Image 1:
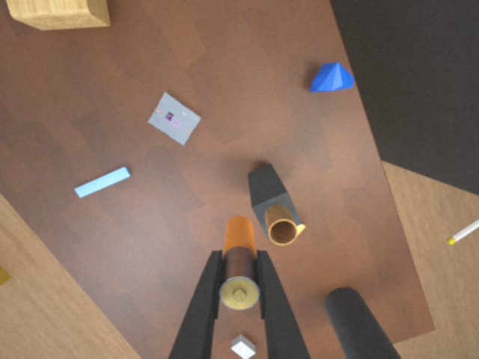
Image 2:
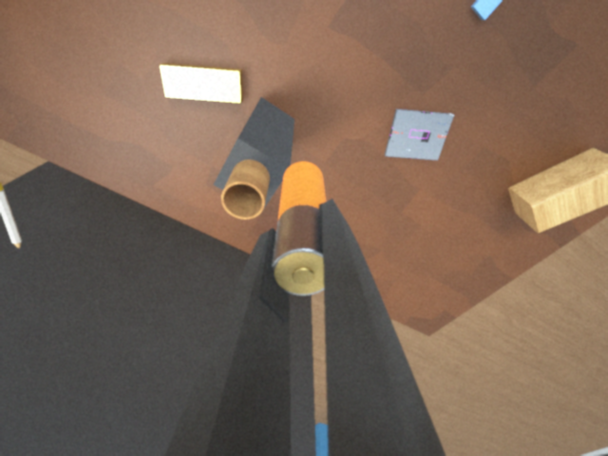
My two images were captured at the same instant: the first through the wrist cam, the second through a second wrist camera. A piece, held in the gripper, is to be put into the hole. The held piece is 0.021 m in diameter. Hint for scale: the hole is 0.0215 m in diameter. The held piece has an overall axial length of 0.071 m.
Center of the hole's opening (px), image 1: (283, 232)
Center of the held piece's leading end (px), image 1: (239, 227)
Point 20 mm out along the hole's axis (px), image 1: (288, 246)
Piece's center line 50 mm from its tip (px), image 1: (239, 268)
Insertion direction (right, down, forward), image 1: [0.00, -0.29, 0.96]
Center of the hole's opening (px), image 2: (243, 201)
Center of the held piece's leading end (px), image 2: (303, 180)
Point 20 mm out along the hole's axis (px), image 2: (236, 221)
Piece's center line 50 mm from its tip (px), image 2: (303, 237)
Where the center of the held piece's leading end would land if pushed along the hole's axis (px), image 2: (303, 179)
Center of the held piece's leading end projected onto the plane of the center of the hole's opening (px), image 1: (239, 226)
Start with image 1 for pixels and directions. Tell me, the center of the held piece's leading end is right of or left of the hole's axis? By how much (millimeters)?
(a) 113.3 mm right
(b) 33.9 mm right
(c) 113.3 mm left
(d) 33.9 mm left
d
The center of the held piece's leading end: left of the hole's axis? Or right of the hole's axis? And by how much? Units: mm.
Left, 33.9 mm
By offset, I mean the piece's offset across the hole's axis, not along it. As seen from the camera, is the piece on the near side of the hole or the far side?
near
